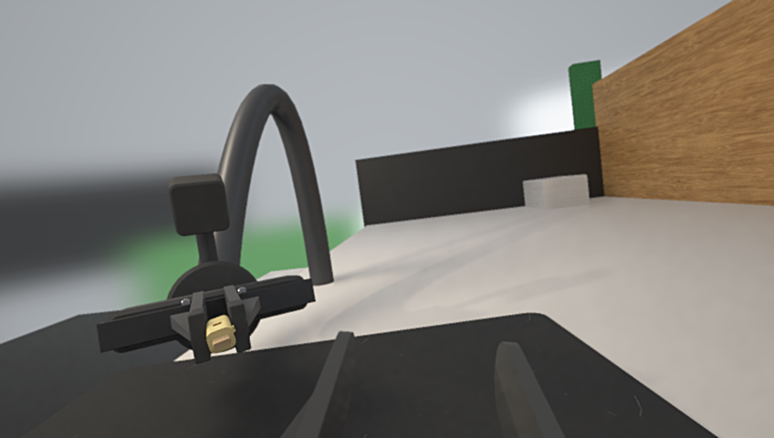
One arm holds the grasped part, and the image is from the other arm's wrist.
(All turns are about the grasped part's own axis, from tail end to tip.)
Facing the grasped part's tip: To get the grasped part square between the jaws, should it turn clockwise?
yes

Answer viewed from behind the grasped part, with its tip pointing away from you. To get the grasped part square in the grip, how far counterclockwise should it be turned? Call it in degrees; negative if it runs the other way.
8

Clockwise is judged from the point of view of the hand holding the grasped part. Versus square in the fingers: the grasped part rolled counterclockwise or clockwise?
clockwise
